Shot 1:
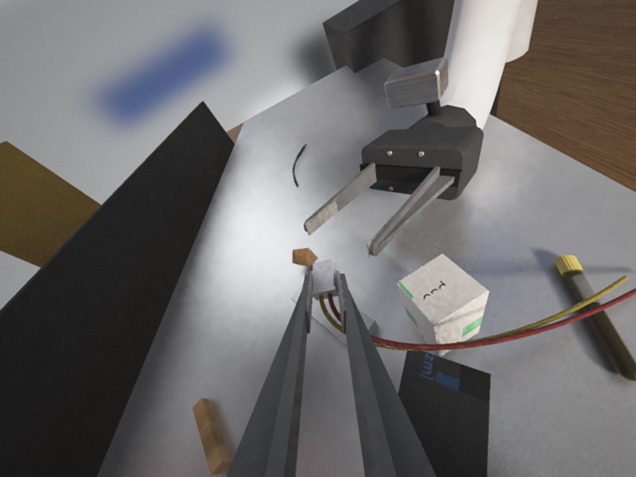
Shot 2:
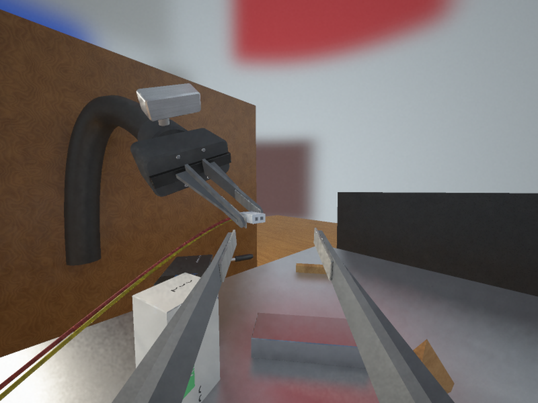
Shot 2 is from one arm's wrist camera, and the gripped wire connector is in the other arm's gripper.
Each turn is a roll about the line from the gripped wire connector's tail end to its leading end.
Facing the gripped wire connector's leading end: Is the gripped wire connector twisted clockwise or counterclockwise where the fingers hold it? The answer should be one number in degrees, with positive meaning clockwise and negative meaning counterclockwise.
+22
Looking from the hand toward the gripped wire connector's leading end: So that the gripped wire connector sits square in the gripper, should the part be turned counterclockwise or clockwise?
Clockwise
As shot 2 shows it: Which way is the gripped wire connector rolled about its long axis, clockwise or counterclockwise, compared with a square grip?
Clockwise
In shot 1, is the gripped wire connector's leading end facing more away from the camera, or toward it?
Away
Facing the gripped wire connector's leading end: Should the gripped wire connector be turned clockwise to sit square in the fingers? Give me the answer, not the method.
No
